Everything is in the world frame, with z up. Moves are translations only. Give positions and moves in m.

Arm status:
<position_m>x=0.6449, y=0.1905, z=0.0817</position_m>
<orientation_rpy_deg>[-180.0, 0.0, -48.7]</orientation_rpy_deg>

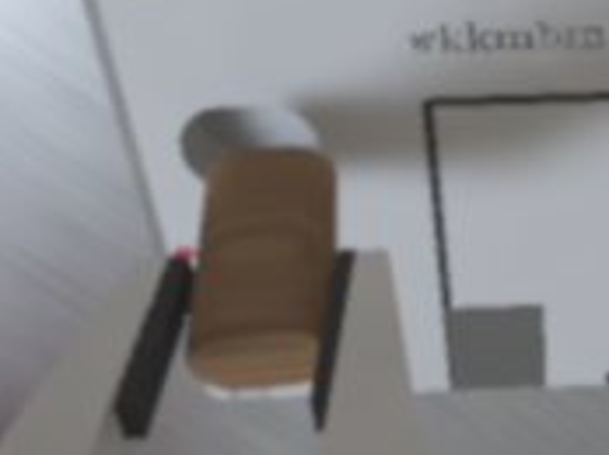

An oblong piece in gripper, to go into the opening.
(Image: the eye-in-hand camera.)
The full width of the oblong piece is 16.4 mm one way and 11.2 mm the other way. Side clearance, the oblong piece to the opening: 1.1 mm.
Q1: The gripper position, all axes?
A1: x=0.6449, y=0.1905, z=0.0817
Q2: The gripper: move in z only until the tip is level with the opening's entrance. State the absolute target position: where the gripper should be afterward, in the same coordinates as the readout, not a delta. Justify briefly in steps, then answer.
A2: Now at x=0.6449, y=0.1905, z=0.0817
Move by x=0.0000, y=0.0000, z=-0.0084
x: 0.6449 + 0.0000 = 0.6449
y: 0.1905 + 0.0000 = 0.1905
z: 0.0817 - 0.0084 = 0.0733
=> x=0.6449, y=0.1905, z=0.0733
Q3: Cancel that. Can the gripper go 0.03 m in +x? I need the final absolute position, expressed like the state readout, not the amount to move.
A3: x=0.6749, y=0.1905, z=0.0817
